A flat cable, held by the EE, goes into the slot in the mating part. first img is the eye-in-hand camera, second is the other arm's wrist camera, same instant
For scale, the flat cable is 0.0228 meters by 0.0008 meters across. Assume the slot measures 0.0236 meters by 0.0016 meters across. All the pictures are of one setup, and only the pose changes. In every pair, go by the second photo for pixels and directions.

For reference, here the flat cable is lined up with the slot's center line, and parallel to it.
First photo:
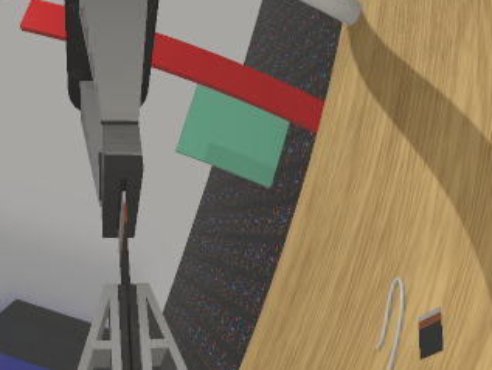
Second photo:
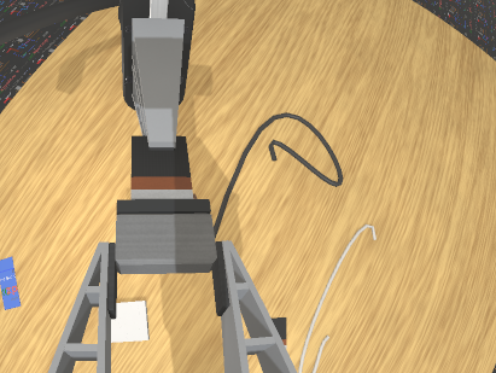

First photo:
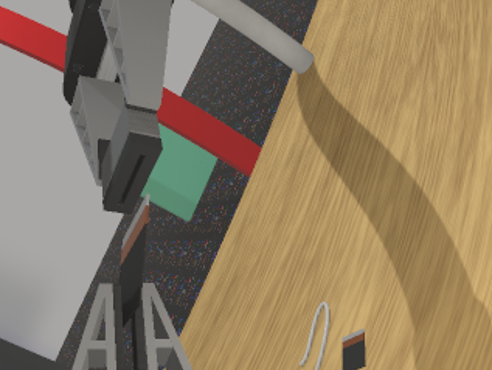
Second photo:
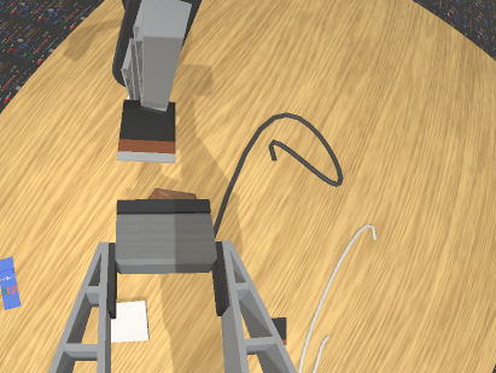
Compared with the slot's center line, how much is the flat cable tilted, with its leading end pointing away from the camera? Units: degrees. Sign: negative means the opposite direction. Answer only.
8

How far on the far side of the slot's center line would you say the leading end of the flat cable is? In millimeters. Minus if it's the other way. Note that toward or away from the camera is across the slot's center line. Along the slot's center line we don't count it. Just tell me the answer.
-2.3

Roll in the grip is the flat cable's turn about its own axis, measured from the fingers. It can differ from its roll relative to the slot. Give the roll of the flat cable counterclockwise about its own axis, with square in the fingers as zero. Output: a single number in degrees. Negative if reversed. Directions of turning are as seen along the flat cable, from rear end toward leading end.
-13

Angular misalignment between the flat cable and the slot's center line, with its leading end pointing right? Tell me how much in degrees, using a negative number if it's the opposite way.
-4
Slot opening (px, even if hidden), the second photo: [162, 207]
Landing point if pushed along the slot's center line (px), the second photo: [146, 204]
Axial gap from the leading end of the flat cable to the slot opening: 20.4 mm
